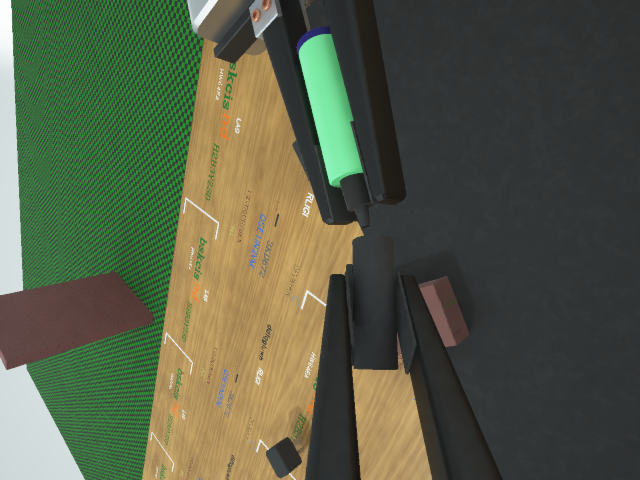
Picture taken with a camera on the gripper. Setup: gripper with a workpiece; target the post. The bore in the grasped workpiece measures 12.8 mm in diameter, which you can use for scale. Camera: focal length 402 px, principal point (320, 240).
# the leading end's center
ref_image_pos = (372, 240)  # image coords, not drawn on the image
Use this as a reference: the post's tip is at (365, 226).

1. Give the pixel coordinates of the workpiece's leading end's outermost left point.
(352, 241)
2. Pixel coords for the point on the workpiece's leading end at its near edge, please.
(371, 234)
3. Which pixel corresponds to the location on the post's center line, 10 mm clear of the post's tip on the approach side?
(372, 251)
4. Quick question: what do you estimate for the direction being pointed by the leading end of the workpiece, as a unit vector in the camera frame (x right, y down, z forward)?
[0.01, -0.96, 0.28]
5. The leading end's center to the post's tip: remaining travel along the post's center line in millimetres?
5.7 mm
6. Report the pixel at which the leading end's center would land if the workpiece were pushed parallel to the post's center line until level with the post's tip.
(369, 226)
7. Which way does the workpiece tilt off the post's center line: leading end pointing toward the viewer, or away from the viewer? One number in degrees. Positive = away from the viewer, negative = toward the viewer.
8
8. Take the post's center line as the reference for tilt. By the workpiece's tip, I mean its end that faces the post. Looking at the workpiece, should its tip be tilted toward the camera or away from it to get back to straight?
toward
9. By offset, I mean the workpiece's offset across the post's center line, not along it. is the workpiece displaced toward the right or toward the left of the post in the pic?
toward the right
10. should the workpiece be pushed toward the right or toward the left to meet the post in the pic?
toward the left
